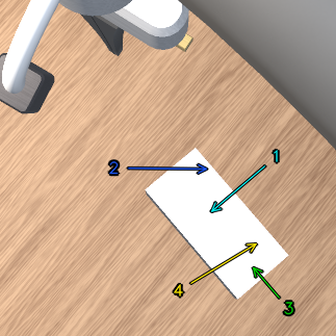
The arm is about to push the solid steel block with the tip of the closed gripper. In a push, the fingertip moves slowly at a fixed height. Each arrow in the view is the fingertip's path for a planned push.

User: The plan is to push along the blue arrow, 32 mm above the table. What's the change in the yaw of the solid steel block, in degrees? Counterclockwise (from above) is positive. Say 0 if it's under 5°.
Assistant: -20

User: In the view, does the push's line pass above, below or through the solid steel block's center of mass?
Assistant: Above it

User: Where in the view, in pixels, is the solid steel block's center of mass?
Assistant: (215, 224)

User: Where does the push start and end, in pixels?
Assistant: From (128, 168) to (206, 168)
